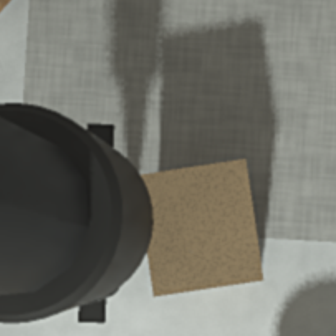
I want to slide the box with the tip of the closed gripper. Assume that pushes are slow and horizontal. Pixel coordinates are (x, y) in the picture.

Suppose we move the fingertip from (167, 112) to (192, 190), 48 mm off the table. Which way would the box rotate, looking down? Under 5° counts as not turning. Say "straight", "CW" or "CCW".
straight
